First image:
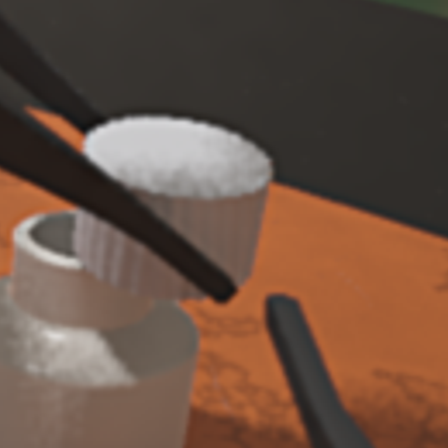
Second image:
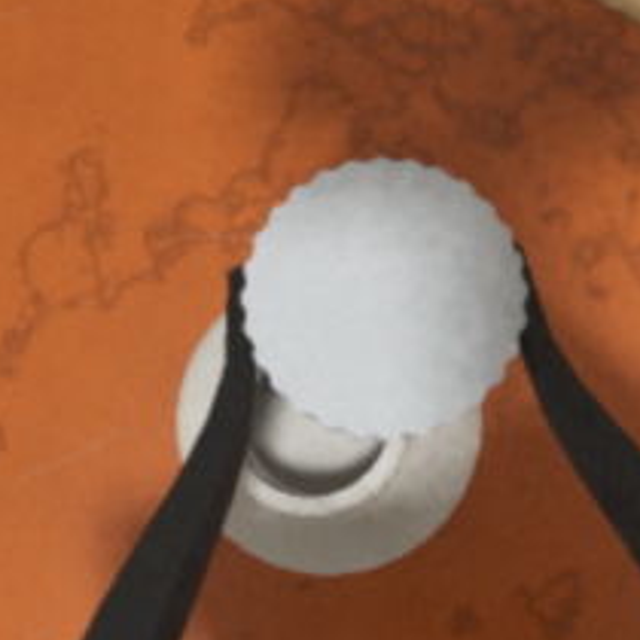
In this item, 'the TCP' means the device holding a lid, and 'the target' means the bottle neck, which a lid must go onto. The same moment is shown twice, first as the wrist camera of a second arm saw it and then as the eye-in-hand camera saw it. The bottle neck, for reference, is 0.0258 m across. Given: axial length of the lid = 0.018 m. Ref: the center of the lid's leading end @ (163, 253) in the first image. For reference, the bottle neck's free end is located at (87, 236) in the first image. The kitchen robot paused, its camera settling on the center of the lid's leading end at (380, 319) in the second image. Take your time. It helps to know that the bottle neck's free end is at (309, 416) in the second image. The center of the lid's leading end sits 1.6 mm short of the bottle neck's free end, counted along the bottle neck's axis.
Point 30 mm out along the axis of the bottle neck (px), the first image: (102, 74)
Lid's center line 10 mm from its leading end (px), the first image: (171, 201)
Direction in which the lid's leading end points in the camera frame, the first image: [-0.05, 0.86, 0.51]
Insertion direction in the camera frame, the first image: [-0.05, 0.90, 0.42]
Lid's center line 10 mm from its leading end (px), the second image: (382, 307)
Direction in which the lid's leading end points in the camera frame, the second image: [0.02, 0.25, 0.97]
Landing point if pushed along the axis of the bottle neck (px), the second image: (381, 321)
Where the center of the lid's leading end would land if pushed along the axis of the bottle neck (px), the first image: (162, 261)
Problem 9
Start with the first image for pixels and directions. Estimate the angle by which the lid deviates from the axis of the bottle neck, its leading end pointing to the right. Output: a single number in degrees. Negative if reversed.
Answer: -1.2
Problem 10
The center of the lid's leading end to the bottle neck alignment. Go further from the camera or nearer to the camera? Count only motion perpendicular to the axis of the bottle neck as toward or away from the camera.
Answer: Further
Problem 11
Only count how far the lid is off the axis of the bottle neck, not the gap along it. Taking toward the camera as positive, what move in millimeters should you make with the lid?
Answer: -7 mm
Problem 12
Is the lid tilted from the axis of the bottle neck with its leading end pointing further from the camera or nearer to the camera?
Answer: Further
